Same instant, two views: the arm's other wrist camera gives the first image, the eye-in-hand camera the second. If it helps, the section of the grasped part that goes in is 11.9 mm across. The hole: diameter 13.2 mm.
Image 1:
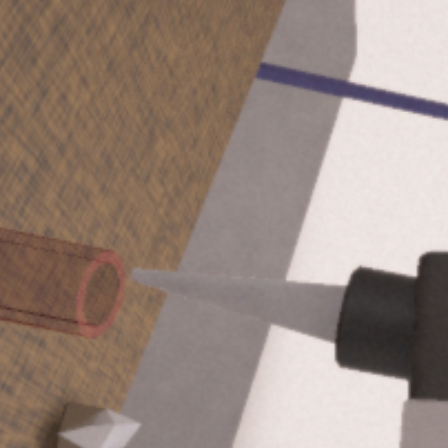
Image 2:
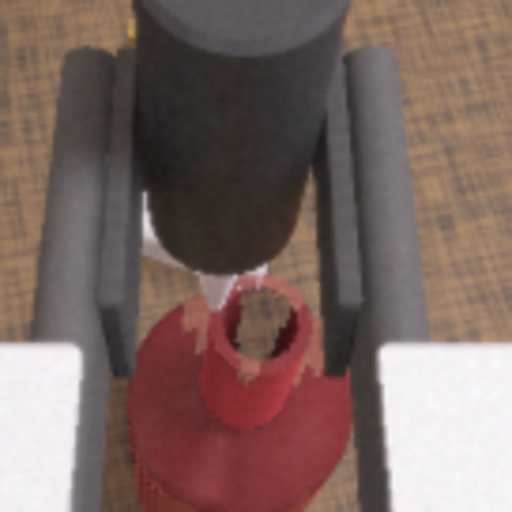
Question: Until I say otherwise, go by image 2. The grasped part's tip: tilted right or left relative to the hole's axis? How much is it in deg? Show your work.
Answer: Tip at (215, 304)
50 mm back along its center line: (225, 179)
If it were straight, that would be at (232, 180)
The difference has a component of 6.9 px left
At about 7.89 px/mm, that's 6.9 / 7.89 = 0.9 mm
Its rear end leans asin(0.9 / 50) = 1° that way, so its tip points right
Answer: right, 1°
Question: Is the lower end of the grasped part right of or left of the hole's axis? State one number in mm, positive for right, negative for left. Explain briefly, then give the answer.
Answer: Tip at (215, 304), hole at (260, 323)
Gap along the axis ≈ 8.2 mm
Pushed straight in, it lands at (213, 319)
Its miss has a component of 47.5 px left
Scale that way ≈ 5.77 px/mm
Offset = 47.5 / 5.77 = 8.2 mm
Answer: -8.2
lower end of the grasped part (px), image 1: (134, 274)
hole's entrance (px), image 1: (102, 294)
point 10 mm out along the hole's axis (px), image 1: (151, 304)
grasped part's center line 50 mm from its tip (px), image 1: (389, 324)
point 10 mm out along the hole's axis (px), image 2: (265, 304)
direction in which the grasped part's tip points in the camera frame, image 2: [-0.04, 0.49, 0.87]
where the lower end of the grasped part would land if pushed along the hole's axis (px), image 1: (91, 265)
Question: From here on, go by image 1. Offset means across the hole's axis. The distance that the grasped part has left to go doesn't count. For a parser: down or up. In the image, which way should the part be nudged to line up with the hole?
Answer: down
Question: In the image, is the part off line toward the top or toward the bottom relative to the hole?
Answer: Toward the top
